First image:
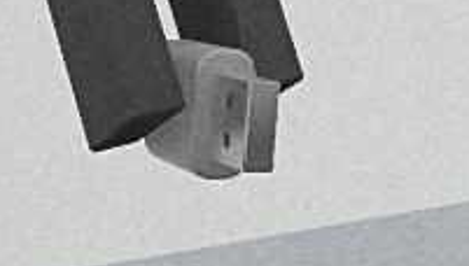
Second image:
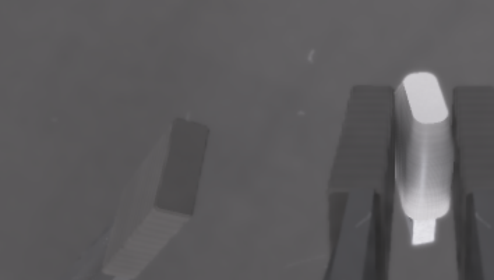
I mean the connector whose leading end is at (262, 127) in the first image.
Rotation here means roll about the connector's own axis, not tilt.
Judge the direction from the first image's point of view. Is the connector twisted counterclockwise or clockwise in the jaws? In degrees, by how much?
Clockwise, 13 degrees
